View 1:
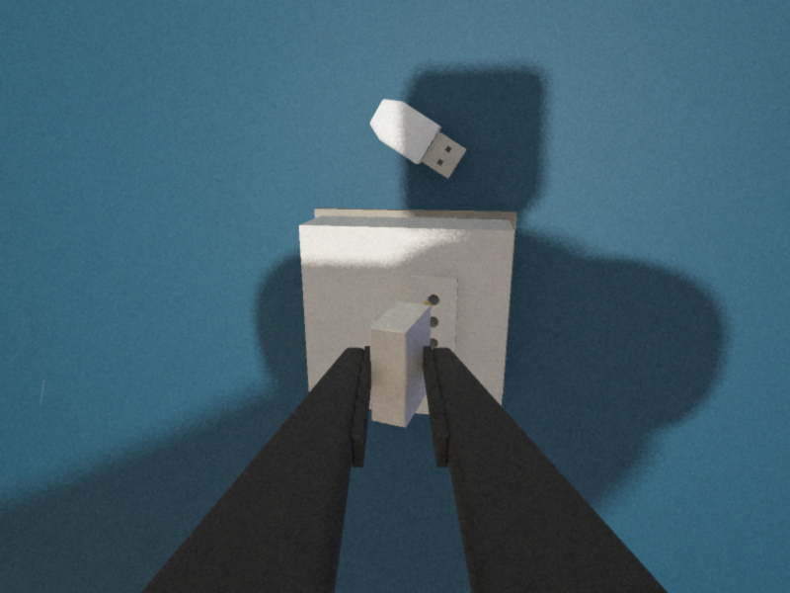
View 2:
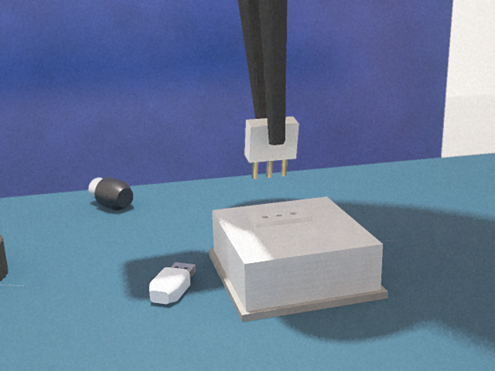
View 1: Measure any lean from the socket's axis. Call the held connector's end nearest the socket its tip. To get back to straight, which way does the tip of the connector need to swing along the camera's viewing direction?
Away from the camera
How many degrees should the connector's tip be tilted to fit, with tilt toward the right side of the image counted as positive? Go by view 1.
-10.9°
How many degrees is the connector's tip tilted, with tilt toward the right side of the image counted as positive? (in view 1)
10.9°
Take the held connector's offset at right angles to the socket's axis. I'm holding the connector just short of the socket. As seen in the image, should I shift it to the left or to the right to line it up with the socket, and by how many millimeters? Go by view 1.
To the right, 1.4 mm
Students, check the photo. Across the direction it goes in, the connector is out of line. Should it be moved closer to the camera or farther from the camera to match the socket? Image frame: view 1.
Farther
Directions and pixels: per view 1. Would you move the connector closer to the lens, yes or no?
No
